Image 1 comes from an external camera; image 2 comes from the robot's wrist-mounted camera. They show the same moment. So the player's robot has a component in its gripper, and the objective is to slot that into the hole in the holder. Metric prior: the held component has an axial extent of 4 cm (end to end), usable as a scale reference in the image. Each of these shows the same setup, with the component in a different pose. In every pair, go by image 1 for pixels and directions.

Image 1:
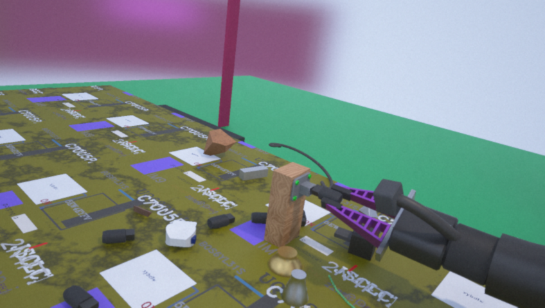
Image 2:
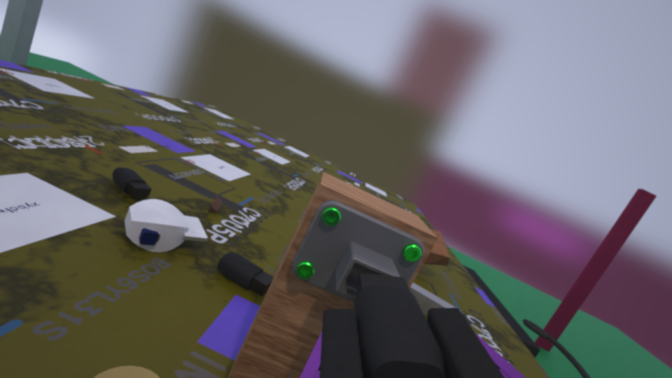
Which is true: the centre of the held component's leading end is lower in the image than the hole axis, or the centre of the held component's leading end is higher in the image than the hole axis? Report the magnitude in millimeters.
Higher, 2.4 mm

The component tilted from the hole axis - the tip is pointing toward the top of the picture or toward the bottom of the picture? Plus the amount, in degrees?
0°

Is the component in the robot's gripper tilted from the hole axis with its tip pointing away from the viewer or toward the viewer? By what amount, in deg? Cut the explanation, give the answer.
Toward, 1°

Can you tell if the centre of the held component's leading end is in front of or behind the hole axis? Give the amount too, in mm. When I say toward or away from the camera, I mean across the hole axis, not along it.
Behind, 2.6 mm

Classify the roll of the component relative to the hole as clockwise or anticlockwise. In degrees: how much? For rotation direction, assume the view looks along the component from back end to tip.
Anticlockwise, 18°

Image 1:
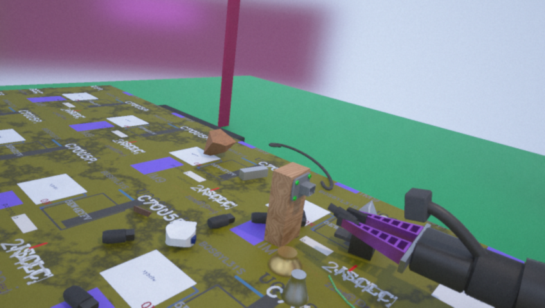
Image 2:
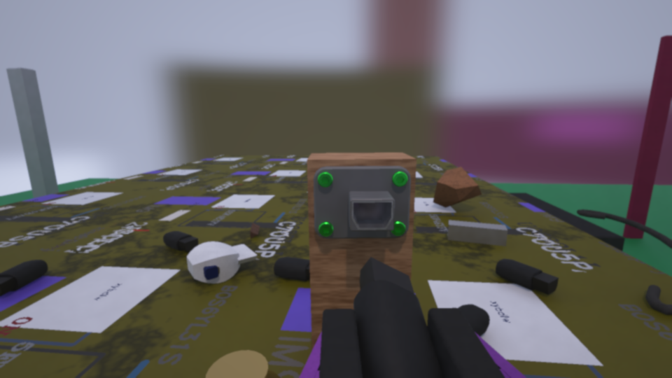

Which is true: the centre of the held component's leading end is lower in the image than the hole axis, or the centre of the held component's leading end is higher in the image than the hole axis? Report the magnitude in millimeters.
Lower, 10.6 mm

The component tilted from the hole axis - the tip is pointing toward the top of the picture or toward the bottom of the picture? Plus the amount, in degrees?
Up, 12°

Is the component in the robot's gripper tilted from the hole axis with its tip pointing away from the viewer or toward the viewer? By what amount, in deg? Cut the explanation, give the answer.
Toward, 6°

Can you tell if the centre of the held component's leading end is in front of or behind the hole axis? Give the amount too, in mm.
Behind, 4.9 mm

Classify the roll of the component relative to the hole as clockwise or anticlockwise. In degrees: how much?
Clockwise, 31°

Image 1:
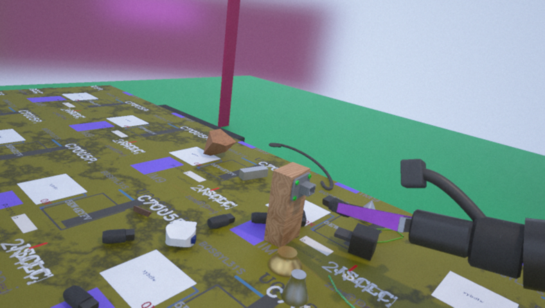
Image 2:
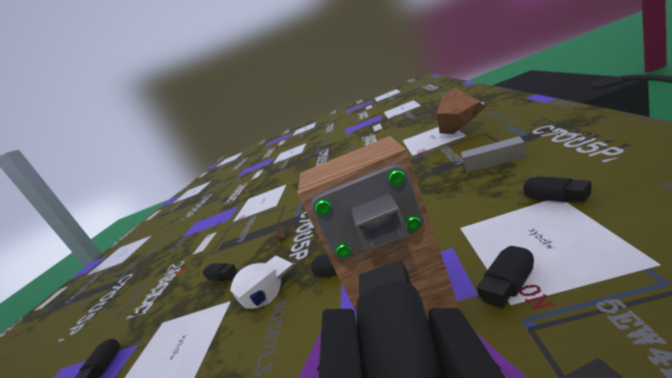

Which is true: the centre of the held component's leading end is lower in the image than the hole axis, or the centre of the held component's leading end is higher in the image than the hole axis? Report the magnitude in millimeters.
Lower, 5.1 mm

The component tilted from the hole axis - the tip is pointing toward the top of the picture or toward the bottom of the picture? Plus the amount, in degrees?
Up, 4°

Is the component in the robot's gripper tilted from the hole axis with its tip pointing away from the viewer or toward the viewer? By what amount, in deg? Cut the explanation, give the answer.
Away, 7°

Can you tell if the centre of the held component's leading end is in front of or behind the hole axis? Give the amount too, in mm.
In front, 3.2 mm

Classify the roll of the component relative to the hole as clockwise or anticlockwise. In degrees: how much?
Anticlockwise, 4°

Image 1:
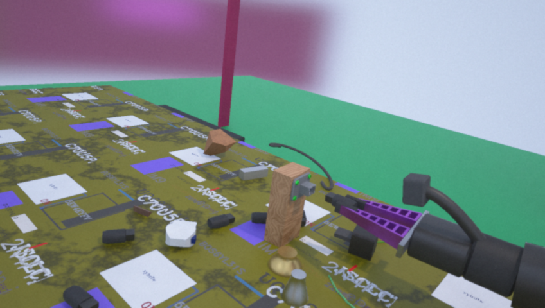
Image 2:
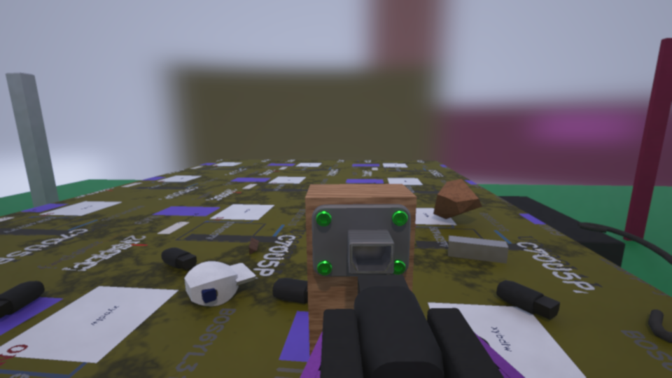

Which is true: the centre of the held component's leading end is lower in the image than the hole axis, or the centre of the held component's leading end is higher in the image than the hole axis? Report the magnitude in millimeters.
0.0 mm

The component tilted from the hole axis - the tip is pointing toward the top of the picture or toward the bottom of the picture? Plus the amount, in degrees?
0°

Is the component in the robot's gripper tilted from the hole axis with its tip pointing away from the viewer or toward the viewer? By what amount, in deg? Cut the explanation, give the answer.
0°

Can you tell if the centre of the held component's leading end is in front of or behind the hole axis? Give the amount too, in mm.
0.0 mm

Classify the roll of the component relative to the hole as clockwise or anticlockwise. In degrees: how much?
0°

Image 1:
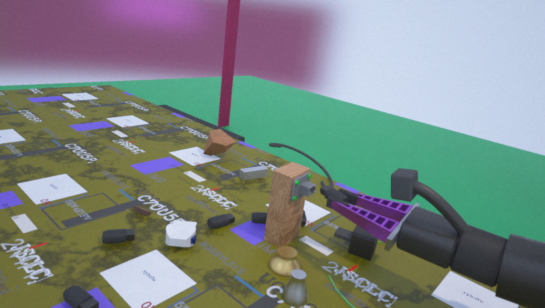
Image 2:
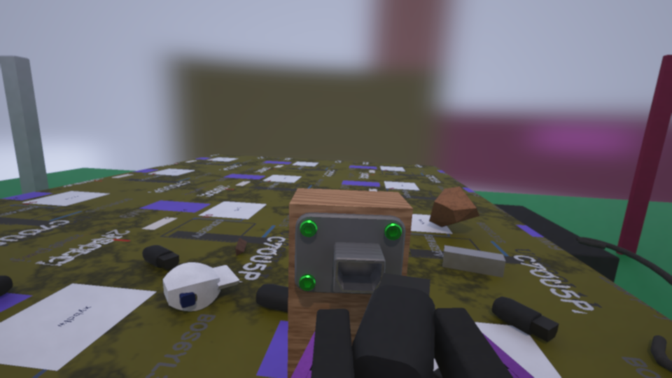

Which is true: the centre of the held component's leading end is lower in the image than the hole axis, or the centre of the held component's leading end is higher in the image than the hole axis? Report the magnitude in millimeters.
Higher, 7.4 mm

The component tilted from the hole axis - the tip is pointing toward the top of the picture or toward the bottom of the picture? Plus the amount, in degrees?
Up, 9°

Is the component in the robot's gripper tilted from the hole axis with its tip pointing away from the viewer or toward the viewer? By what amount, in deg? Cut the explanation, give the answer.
Away, 16°

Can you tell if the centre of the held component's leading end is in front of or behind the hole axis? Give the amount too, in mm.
Behind, 12.6 mm

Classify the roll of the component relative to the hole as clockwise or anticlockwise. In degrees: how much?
Anticlockwise, 3°

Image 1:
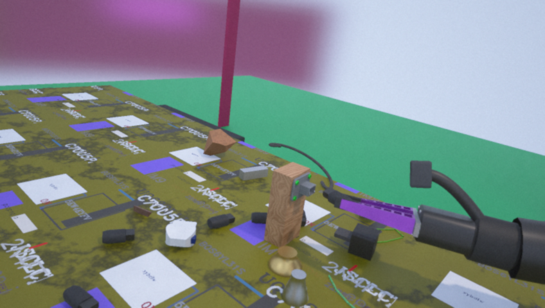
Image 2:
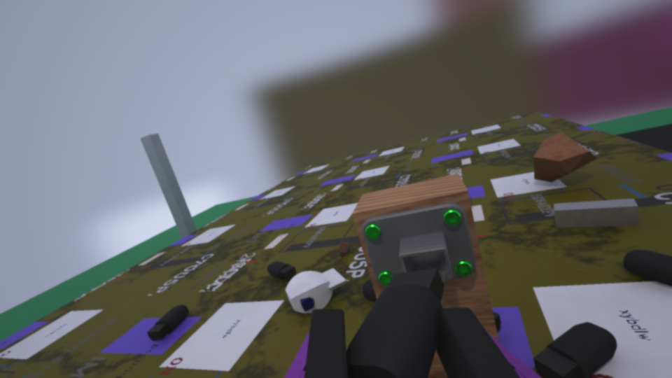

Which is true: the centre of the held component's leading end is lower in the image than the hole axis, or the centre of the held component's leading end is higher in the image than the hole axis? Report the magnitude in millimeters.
Higher, 5.1 mm

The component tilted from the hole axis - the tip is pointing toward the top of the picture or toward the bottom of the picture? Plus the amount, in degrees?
Up, 7°

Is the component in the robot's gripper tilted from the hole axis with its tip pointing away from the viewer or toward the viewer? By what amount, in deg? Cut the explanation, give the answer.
Away, 14°

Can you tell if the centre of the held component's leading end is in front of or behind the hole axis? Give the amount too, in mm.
In front, 3.5 mm

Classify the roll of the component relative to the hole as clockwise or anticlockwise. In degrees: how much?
Anticlockwise, 9°
